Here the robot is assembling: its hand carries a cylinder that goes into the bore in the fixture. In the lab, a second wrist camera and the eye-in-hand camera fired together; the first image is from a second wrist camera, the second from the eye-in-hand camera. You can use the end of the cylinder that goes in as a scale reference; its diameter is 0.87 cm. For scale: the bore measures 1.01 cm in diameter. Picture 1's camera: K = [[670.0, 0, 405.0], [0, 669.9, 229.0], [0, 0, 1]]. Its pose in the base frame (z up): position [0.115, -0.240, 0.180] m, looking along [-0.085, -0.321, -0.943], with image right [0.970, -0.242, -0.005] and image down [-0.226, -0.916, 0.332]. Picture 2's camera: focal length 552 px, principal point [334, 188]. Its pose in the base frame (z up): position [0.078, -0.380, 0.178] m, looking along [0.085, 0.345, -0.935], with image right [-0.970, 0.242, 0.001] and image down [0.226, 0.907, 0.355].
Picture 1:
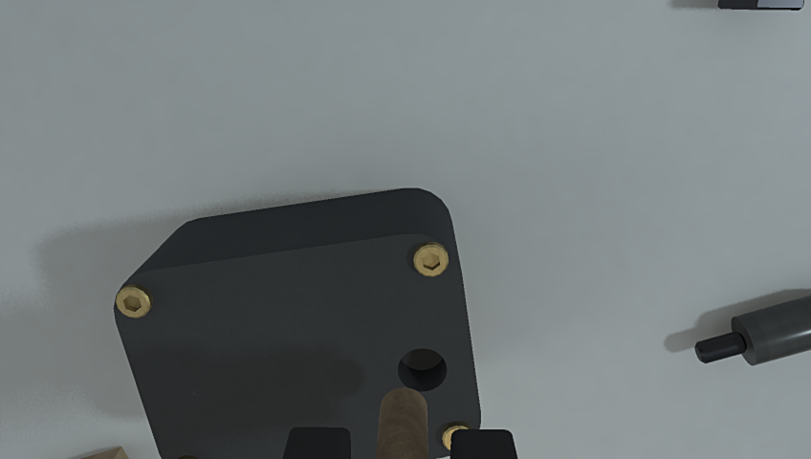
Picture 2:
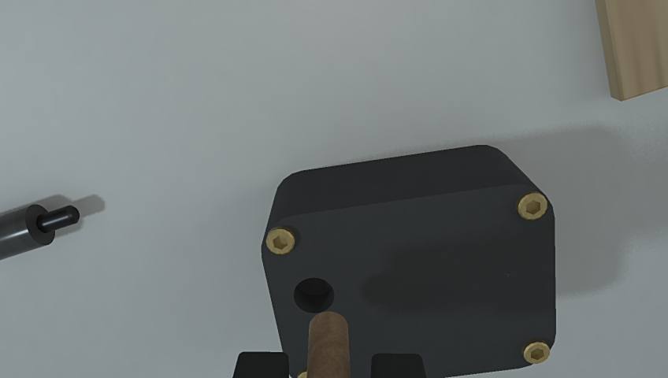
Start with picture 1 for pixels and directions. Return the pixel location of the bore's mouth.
[422, 370]
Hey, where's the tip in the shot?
[403, 408]
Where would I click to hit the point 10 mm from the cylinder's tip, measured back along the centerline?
[402, 440]
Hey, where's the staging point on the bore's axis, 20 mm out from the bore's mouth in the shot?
[424, 430]
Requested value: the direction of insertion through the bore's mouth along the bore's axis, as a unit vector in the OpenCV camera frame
[0.01, -0.33, 0.94]
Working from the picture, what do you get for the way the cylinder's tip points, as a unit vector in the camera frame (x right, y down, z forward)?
[0.02, -0.29, 0.96]
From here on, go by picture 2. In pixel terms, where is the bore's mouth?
[314, 295]
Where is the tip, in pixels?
[328, 327]
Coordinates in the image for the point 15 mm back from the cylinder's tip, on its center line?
[328, 375]
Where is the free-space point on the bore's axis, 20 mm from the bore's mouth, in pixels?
[310, 346]
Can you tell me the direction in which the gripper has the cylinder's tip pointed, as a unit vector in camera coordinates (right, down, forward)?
[-0.01, -0.40, 0.92]
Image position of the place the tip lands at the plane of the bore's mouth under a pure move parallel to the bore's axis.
[329, 295]
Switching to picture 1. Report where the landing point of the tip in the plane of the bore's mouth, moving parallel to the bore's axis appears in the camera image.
[404, 370]
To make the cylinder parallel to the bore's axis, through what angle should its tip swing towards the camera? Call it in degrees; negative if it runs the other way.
2
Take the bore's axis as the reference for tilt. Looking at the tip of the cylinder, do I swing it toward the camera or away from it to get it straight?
Toward
